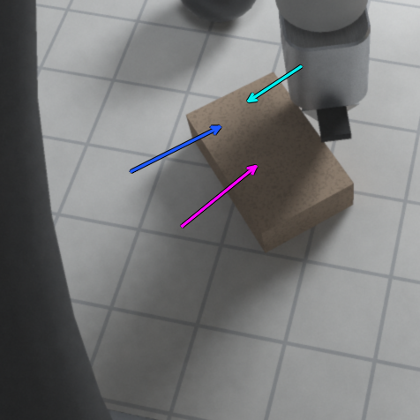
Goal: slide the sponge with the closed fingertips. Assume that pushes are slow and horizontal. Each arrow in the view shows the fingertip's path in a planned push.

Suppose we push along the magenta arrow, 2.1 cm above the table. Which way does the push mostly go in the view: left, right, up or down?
right

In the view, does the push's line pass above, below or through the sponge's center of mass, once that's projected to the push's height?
Through it

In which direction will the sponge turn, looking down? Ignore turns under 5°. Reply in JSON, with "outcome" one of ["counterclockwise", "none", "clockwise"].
{"outcome": "none"}
